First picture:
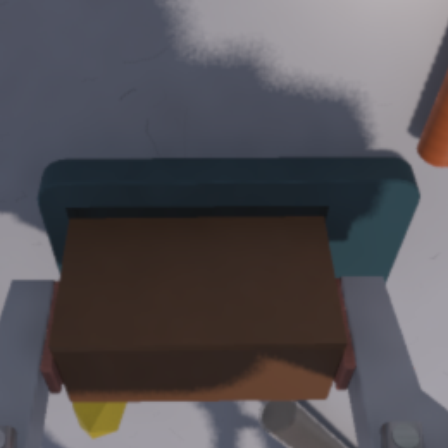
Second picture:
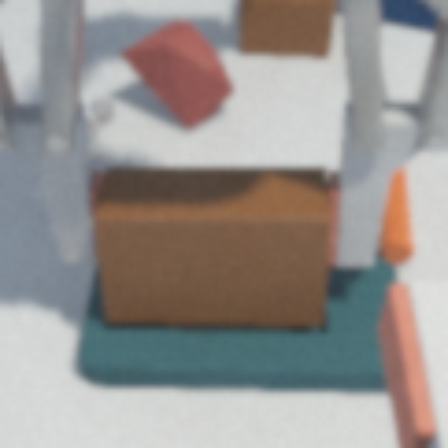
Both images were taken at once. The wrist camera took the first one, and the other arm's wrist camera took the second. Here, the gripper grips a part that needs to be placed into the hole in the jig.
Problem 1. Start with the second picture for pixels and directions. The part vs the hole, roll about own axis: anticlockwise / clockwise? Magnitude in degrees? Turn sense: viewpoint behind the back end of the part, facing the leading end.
0°
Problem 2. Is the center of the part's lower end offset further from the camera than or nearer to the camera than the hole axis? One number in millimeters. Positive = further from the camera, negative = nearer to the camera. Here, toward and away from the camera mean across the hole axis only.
-1
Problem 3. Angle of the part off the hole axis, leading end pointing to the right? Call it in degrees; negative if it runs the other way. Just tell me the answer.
0
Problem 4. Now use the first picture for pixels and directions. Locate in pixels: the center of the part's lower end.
(197,248)
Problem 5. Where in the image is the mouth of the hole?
(197,243)
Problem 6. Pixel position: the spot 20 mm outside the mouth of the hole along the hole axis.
(198,312)
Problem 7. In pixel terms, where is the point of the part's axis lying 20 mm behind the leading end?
(197,318)
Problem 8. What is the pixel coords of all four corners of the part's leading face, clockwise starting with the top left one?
(73,218), (319,216), (306,275), (88,277)
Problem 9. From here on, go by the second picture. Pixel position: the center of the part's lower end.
(215,297)
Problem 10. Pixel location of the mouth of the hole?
(216,299)
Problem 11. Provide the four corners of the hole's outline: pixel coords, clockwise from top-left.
(115,269), (324,271), (327,332), (103,329)
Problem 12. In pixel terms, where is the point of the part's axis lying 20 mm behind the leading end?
(214,238)
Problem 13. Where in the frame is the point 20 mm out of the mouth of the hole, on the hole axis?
(215,240)
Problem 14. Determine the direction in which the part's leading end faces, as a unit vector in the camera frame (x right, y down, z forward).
[0.05, 0.74, 0.67]
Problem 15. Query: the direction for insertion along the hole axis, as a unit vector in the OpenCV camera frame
[0.06, 0.73, 0.68]
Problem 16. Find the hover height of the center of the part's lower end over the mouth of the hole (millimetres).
1 mm
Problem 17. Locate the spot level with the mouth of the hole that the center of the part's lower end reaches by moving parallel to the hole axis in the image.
(216,300)
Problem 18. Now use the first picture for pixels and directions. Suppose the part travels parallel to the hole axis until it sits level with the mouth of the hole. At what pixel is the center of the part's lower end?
(197,244)
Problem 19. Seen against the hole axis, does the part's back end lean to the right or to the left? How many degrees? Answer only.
0°
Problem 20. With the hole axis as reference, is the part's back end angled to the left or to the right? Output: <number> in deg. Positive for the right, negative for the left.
0
